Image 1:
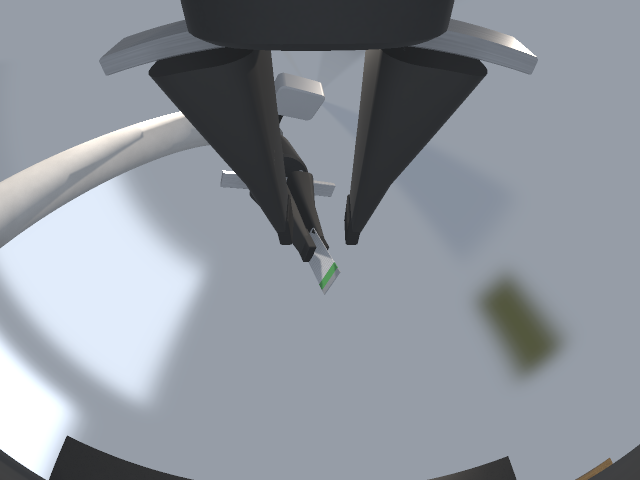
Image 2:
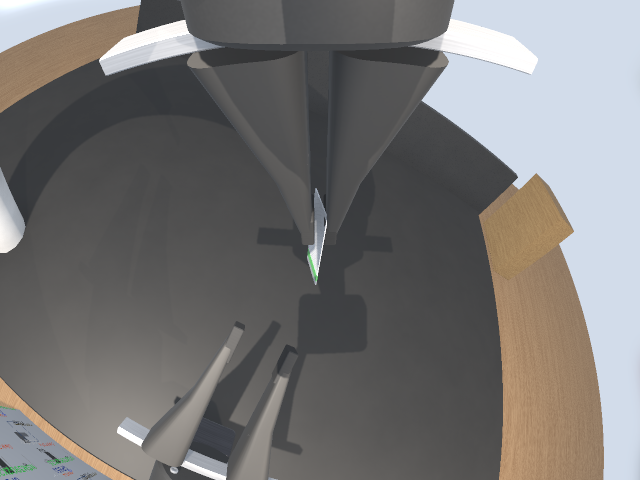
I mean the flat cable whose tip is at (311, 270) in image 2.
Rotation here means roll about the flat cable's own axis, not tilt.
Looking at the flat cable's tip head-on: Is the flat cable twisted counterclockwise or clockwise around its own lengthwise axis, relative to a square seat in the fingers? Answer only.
Clockwise

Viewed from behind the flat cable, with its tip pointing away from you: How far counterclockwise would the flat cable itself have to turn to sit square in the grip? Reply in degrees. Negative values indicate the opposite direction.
-15.2
